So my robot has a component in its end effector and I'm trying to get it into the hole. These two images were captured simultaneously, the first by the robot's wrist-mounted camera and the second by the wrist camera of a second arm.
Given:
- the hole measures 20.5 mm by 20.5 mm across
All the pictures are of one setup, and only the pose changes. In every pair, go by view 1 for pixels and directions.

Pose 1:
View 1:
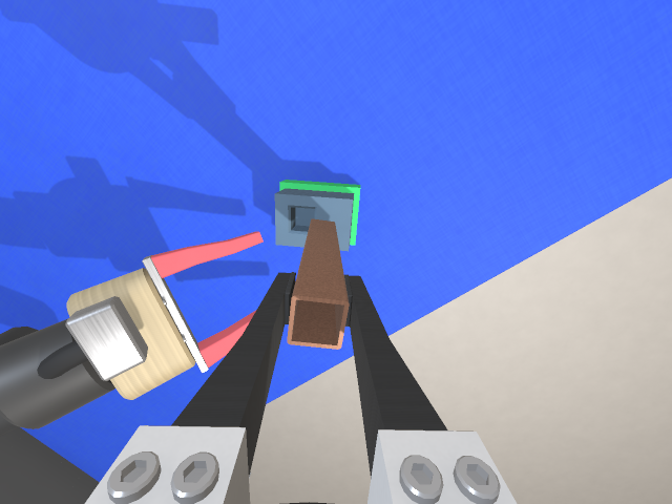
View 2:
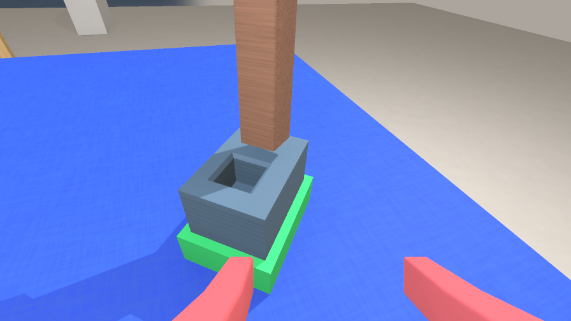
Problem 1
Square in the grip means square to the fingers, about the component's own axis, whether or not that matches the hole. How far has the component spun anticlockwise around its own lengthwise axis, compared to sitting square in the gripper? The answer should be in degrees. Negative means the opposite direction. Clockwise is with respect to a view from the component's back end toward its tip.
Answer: -4.7
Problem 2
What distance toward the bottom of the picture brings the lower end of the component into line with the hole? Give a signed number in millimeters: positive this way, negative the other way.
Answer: -6.9
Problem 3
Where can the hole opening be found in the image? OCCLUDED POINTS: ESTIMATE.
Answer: [302, 220]
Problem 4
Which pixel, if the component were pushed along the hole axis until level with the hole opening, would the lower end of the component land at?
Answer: [323, 228]

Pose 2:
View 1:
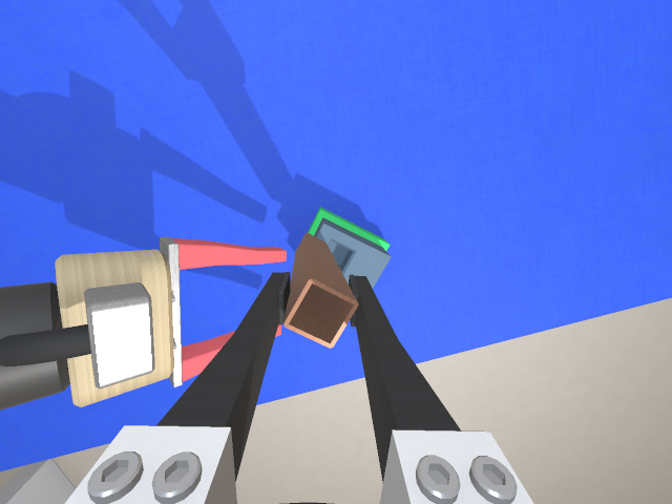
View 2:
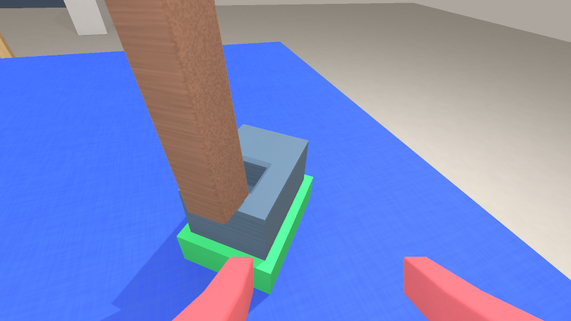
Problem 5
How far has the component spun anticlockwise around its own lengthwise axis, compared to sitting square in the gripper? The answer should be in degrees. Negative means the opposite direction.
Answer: -26.7
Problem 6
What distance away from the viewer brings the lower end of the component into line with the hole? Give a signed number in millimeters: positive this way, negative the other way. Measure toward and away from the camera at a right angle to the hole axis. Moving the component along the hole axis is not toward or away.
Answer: 10.3
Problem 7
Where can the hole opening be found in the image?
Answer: [337, 257]
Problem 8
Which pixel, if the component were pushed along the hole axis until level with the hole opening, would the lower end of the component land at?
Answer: [311, 247]

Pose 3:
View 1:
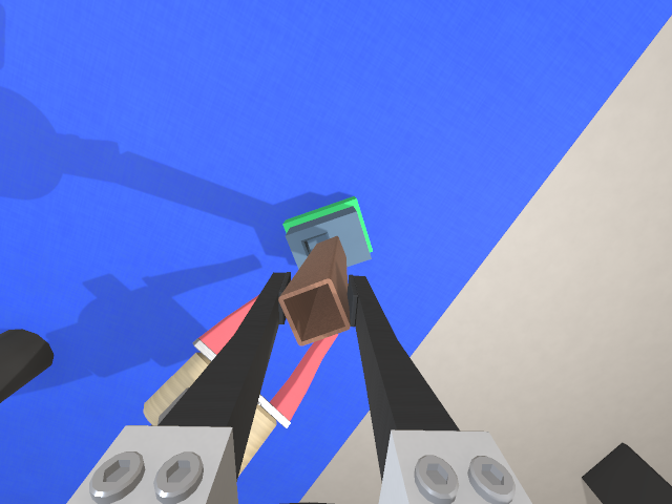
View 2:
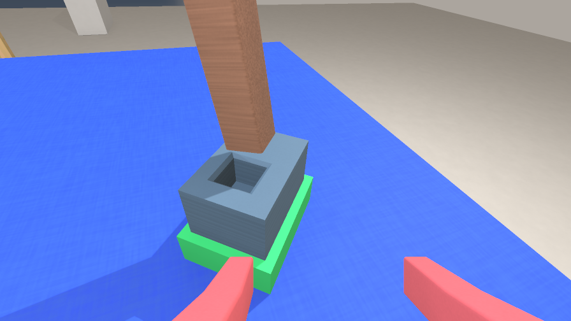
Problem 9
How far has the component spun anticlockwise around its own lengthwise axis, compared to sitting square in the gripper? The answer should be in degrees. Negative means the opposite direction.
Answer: 24.6
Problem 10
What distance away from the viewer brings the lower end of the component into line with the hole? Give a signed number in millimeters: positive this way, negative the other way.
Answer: 2.6
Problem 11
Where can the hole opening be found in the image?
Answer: [318, 249]
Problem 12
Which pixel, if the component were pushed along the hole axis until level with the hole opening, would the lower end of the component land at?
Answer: [330, 246]
